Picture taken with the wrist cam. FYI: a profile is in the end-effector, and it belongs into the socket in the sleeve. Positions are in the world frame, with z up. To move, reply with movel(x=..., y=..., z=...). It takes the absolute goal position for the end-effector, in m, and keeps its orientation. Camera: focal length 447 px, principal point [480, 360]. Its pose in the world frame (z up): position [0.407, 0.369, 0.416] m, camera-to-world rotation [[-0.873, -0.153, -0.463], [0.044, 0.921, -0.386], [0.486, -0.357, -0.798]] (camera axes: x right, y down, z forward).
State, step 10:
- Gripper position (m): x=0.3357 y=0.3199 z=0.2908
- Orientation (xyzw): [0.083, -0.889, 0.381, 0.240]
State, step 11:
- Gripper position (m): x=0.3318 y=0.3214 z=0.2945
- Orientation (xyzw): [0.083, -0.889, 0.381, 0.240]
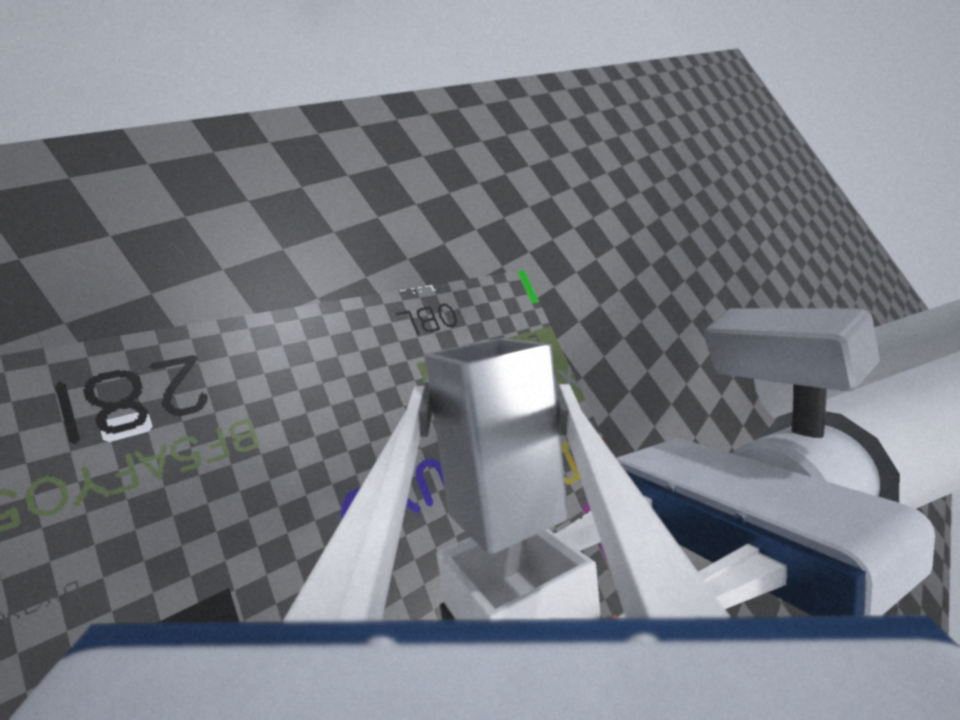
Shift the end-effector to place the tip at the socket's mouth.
movel(x=0.3267, y=0.3339, z=0.2880)
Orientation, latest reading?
[0.083, -0.889, 0.381, 0.240]
